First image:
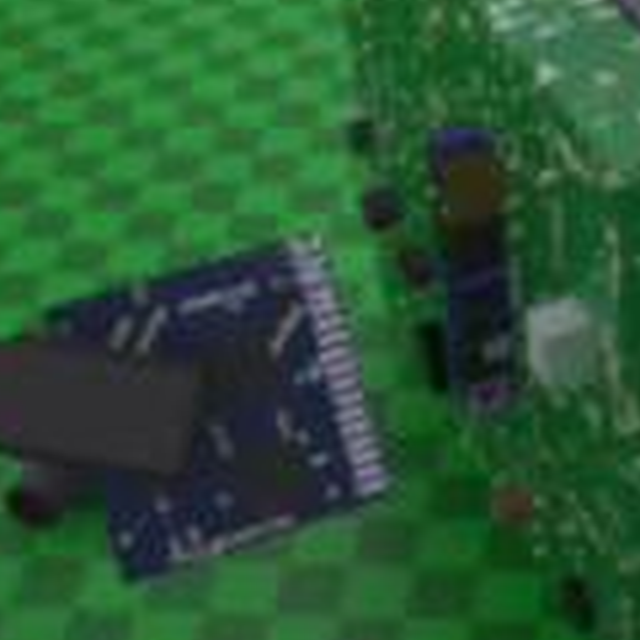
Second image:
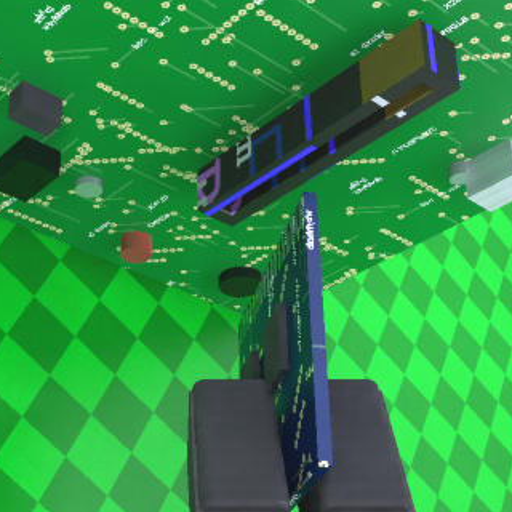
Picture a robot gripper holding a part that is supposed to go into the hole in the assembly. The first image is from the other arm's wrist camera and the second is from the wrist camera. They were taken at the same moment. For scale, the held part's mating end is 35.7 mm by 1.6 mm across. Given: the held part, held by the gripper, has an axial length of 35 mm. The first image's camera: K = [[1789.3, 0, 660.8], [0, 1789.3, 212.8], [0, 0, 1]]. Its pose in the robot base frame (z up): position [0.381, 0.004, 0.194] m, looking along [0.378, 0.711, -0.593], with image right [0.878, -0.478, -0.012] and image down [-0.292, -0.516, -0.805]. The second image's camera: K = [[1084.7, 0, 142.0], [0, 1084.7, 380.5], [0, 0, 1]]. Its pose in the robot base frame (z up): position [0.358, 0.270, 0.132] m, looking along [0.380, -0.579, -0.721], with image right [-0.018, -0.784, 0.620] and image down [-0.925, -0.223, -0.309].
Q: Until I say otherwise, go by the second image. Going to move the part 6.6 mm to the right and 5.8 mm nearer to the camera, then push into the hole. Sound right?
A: Not yet. Turn the part 30.4 deg clockwise, as seen from its rear end. Then make that move, and guide it straight in.
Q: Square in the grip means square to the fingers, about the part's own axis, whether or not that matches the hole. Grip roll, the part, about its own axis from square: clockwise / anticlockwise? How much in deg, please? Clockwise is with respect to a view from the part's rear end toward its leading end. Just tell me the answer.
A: Clockwise, 7.9 deg
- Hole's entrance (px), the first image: [446, 281]
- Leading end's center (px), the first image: [356, 363]
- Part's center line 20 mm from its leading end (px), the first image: [201, 411]
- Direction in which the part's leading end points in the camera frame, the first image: [0.90, -0.27, 0.35]
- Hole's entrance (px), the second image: [317, 155]
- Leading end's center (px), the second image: [273, 265]
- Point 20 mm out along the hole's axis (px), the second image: [325, 287]
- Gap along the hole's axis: 13.1 mm
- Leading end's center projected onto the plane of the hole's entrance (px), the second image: [269, 183]
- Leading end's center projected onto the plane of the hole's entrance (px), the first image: [451, 333]
